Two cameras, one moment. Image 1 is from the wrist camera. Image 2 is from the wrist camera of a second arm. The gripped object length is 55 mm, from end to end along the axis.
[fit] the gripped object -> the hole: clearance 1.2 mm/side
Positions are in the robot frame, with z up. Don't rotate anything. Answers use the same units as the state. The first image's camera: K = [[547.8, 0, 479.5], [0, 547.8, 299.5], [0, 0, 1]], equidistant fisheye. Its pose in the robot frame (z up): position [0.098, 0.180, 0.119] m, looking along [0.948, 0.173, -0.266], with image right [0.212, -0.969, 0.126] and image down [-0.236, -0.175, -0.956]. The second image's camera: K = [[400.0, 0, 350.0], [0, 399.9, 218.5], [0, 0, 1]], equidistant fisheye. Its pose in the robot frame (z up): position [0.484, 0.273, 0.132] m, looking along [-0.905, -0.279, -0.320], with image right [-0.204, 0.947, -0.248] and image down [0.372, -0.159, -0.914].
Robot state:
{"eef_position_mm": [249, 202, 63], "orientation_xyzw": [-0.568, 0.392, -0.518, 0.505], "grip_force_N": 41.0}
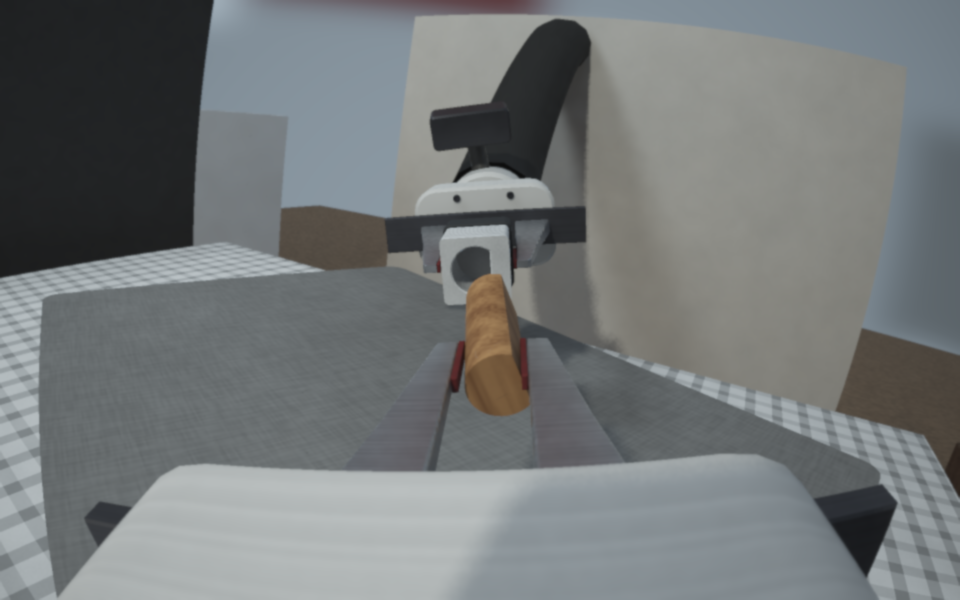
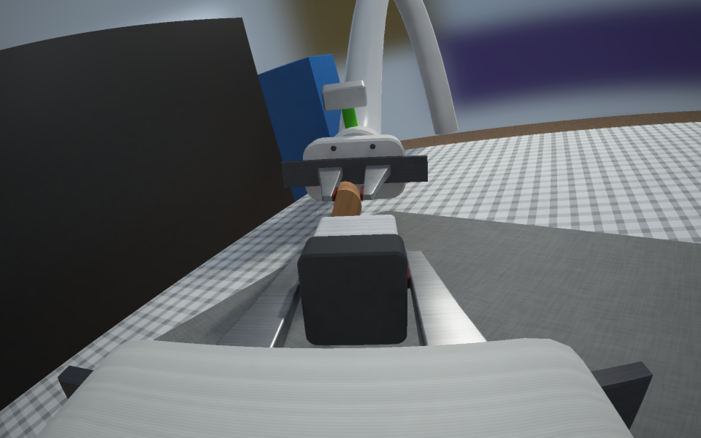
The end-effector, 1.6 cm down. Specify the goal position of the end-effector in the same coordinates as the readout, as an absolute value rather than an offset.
[249, 202, 47]
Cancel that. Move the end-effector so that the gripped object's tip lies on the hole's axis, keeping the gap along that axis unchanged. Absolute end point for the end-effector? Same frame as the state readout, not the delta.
[248, 211, 57]
